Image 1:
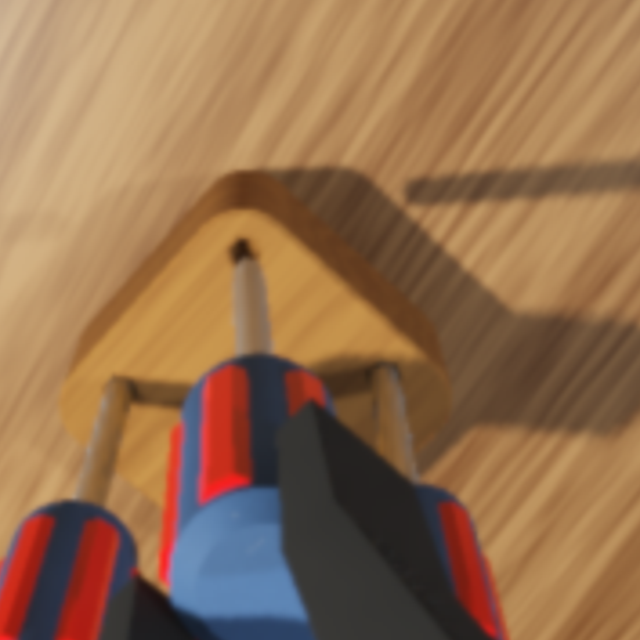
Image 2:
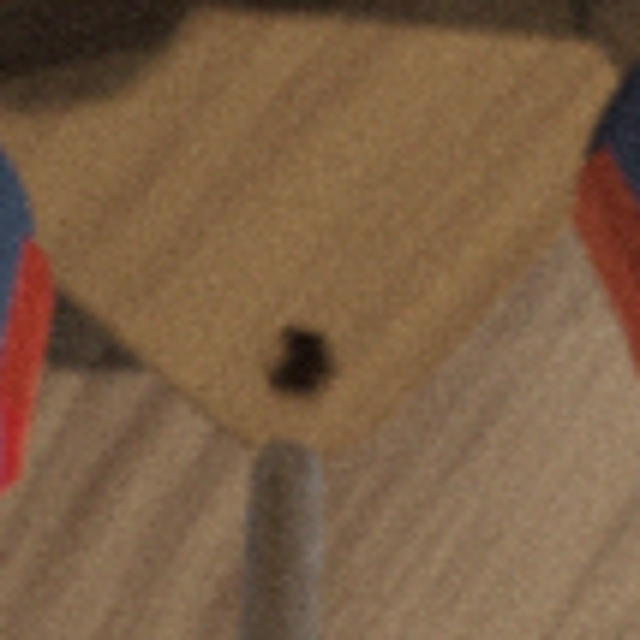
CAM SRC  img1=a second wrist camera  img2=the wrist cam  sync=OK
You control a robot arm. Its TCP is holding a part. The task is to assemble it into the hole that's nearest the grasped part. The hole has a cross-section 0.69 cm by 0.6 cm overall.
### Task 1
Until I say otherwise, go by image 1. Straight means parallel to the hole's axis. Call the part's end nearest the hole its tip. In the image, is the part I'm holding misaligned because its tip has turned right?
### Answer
No

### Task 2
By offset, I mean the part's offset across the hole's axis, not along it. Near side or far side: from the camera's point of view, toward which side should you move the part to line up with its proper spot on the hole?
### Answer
Far side

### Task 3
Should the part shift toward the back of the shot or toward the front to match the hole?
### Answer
Toward the back

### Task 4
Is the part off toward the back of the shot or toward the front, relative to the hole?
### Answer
Toward the front

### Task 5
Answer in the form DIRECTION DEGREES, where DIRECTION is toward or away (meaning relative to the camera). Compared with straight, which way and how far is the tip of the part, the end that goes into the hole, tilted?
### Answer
away 3

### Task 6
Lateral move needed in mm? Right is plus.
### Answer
-1.1 mm

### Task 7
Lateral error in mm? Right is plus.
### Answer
1.1 mm
